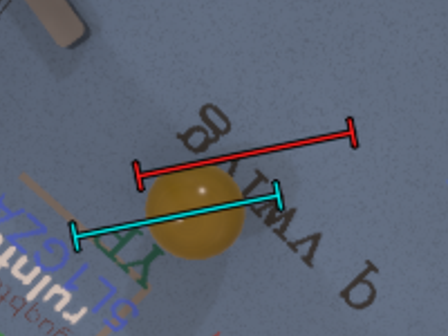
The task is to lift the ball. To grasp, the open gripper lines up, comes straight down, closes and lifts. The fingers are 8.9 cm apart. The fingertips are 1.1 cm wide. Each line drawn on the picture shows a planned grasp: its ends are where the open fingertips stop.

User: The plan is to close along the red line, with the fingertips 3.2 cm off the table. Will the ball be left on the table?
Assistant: Yes.
